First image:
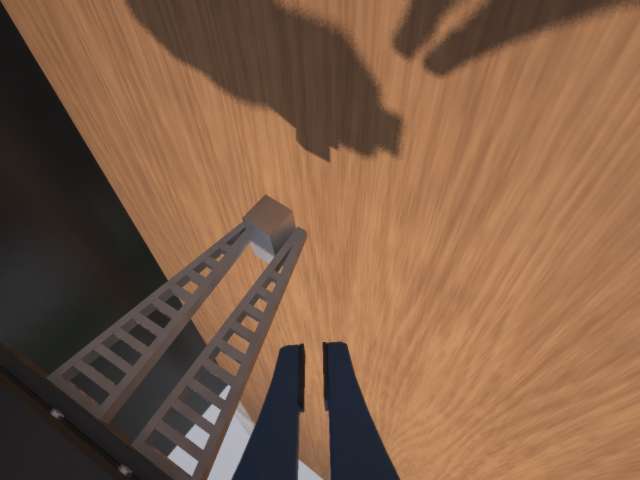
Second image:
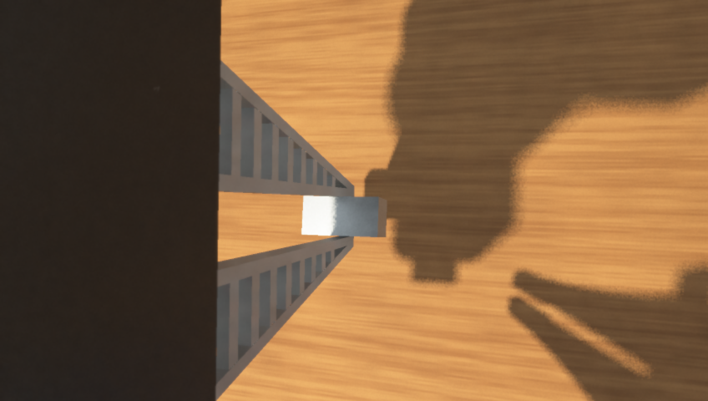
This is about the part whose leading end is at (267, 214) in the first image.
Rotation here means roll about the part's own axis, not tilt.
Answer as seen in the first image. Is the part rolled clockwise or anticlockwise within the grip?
Clockwise

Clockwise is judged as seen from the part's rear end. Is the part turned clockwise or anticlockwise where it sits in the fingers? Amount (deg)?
5° anticlockwise

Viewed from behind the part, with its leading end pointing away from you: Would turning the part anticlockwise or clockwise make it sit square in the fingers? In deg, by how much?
5° clockwise

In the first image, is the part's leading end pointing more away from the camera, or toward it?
Toward

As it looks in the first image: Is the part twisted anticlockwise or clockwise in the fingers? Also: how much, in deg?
5° clockwise
